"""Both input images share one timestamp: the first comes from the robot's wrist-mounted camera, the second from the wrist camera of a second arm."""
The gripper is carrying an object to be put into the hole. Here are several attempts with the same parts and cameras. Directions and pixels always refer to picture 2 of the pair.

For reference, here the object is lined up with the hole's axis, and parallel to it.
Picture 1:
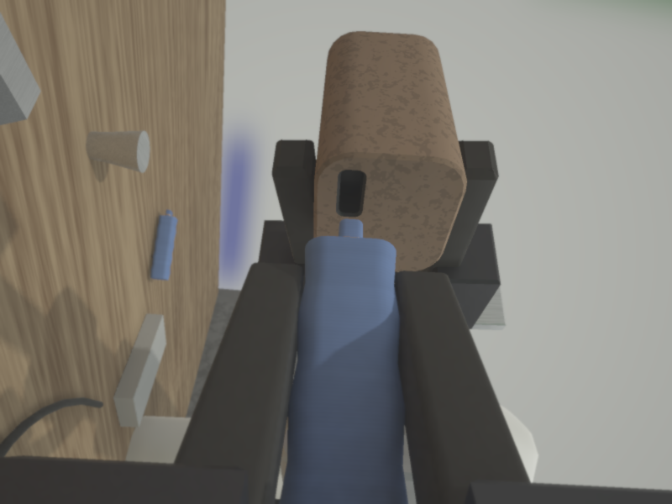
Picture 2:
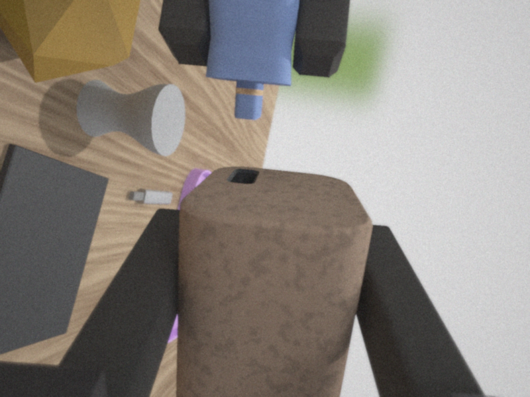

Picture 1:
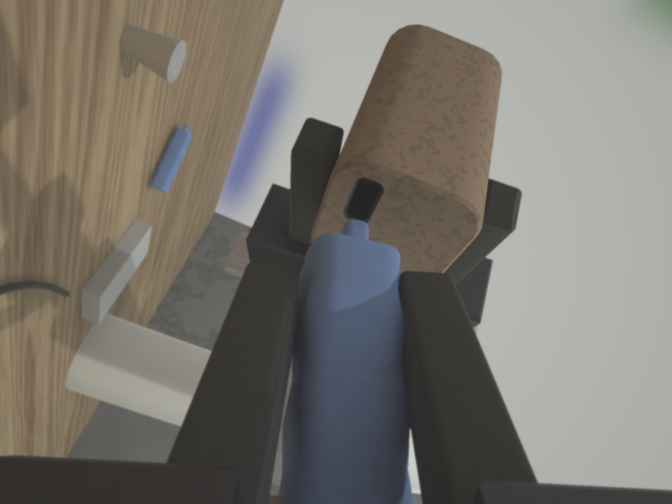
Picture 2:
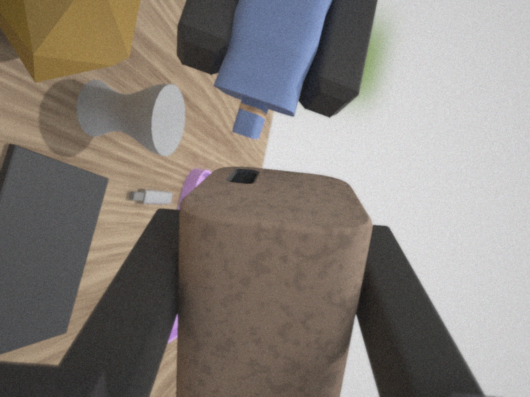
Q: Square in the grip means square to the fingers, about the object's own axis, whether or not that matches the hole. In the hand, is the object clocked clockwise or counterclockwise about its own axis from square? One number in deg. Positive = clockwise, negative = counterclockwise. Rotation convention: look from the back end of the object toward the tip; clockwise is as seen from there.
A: +14.1
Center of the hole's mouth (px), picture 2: (244, 175)
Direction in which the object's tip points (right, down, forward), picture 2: [-0.32, 0.93, 0.18]

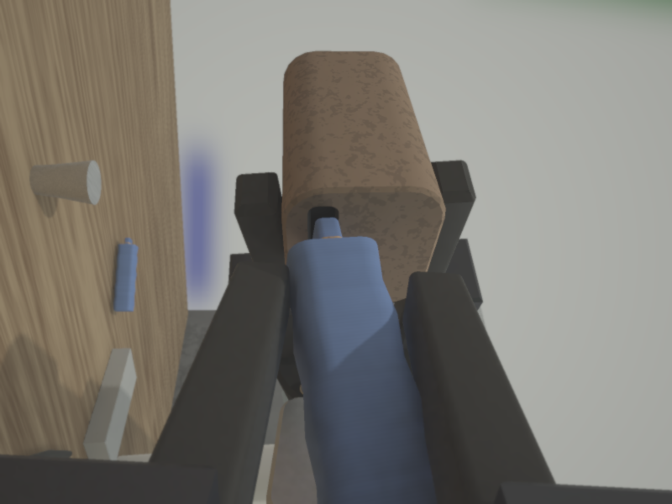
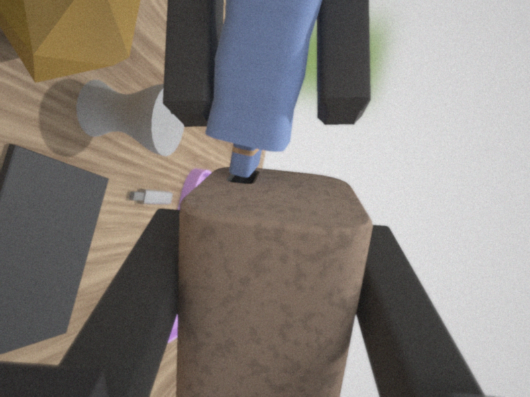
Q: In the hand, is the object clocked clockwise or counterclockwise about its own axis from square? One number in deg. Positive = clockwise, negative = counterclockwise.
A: +6.0
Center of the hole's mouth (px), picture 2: (244, 175)
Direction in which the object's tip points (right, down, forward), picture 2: [-0.19, 0.91, 0.36]

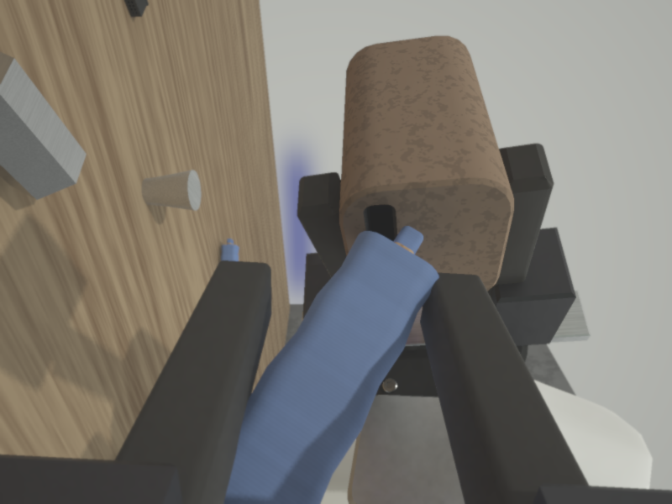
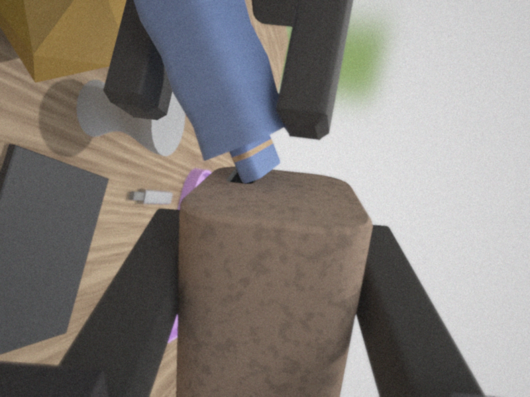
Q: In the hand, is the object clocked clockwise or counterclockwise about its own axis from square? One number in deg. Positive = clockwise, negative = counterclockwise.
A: +9.3
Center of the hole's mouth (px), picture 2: (244, 175)
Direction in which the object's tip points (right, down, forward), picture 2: [0.38, 0.90, 0.20]
